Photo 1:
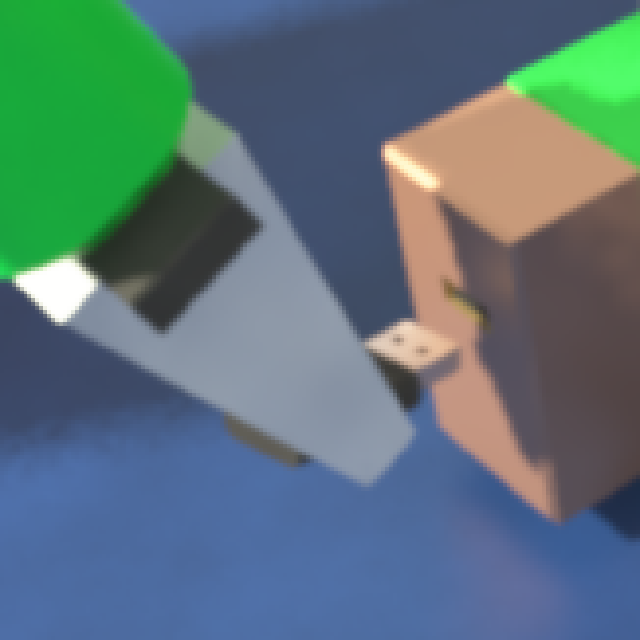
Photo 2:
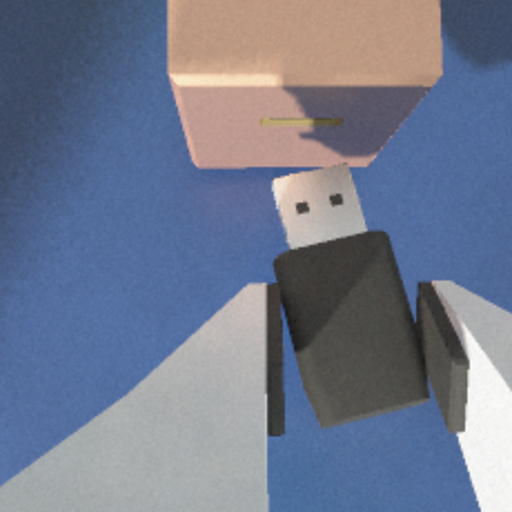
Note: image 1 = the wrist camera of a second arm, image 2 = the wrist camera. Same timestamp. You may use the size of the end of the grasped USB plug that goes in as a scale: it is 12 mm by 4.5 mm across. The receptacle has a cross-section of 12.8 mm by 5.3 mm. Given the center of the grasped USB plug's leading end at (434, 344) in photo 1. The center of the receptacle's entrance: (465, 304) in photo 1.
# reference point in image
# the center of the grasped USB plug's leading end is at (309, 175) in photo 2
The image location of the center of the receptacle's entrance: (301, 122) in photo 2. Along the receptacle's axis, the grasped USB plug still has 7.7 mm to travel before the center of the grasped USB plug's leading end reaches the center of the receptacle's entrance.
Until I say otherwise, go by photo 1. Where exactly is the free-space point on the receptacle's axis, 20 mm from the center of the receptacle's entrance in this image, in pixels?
(363, 361)
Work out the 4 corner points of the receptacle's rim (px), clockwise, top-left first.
(440, 274), (486, 309), (491, 334), (445, 299)
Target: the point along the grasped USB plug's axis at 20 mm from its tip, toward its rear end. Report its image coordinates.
(345, 391)
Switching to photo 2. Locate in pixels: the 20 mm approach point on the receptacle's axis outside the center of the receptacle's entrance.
(303, 253)
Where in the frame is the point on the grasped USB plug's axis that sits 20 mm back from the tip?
(343, 297)
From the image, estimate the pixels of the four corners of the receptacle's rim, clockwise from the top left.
(259, 118), (344, 118), (340, 126), (258, 126)
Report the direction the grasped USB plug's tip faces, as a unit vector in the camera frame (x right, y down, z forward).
[-0.24, -0.91, 0.33]
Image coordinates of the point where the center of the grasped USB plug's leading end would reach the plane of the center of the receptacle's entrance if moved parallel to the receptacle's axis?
(309, 126)
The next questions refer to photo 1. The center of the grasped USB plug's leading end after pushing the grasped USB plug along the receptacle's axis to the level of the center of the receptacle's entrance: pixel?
(473, 322)
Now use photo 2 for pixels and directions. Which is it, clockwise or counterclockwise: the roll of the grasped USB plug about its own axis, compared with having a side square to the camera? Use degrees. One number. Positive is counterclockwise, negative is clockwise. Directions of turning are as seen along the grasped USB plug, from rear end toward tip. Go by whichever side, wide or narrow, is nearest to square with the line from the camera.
-7
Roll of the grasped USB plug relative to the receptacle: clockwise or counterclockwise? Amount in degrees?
2 deg counterclockwise
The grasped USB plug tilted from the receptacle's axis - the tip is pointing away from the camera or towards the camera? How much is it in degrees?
13 deg away
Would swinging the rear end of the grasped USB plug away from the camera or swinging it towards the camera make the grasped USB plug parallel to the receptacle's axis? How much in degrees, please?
13 deg away
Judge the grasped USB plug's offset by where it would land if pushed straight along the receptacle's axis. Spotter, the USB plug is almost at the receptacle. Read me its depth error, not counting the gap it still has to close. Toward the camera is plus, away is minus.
-3.2 mm
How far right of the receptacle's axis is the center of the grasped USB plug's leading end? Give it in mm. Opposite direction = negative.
1.2
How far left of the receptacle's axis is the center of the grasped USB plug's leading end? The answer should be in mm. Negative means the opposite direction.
-1.2
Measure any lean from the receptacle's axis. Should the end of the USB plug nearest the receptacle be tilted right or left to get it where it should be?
right
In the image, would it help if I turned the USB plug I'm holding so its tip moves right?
Yes
